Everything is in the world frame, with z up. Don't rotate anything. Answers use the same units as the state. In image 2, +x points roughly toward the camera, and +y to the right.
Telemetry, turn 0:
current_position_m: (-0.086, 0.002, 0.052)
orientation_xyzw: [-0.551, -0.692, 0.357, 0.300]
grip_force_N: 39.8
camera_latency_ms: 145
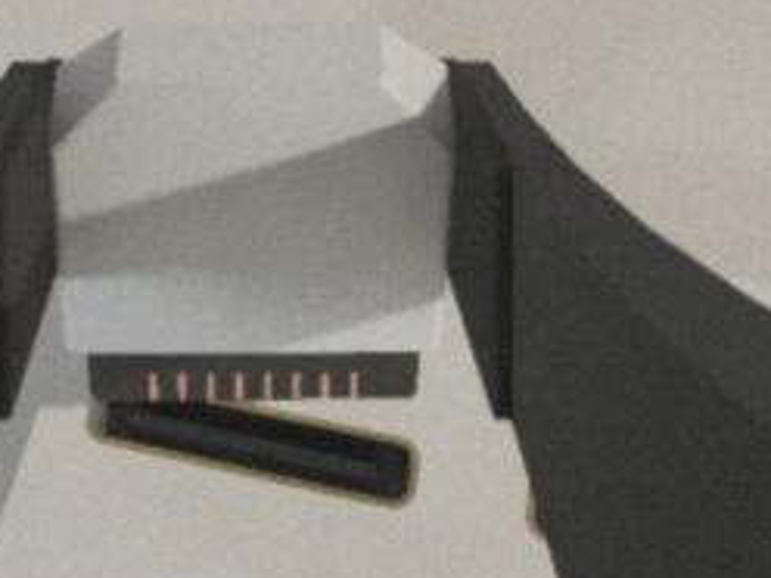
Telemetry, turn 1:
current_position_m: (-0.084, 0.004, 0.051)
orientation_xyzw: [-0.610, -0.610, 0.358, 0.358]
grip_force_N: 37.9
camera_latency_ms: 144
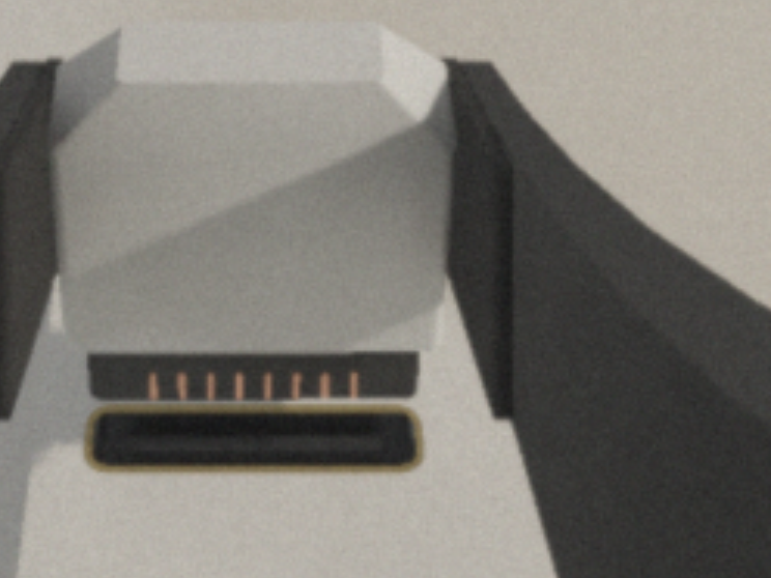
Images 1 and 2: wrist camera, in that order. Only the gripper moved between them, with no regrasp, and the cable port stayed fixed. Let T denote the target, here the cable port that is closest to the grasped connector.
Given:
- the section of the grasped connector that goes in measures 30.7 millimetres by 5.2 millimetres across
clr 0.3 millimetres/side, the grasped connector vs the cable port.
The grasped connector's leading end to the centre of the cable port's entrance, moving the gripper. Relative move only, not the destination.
(0.000, 0.000, -0.009)
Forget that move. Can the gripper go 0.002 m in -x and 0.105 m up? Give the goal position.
(-0.086, 0.004, 0.156)
